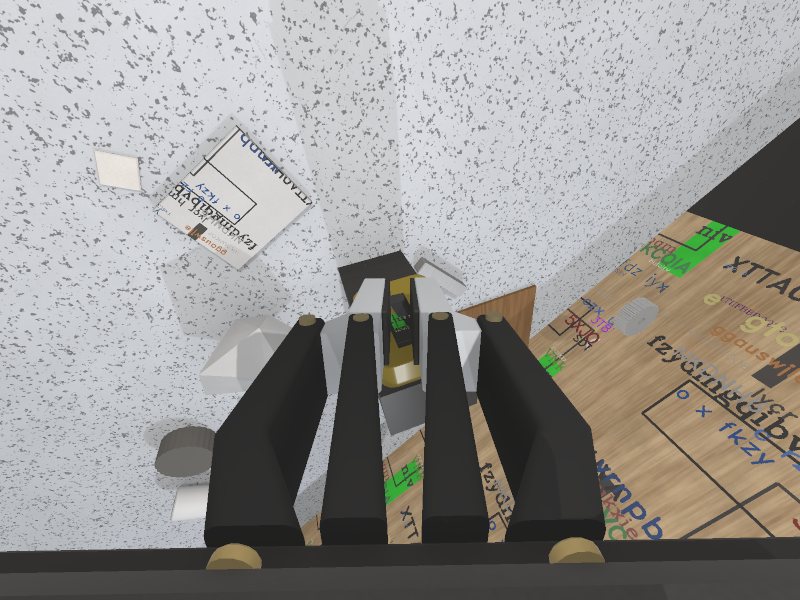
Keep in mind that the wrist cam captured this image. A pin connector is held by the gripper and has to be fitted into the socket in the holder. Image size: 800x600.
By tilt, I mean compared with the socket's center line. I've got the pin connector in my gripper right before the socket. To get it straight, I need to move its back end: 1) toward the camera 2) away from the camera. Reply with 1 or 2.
2
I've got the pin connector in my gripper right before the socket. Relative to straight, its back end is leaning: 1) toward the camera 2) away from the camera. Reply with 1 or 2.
1
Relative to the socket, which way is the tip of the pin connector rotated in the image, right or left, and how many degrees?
Right, 9.9 degrees
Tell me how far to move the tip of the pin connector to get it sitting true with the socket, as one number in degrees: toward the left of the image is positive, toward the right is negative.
9.9°
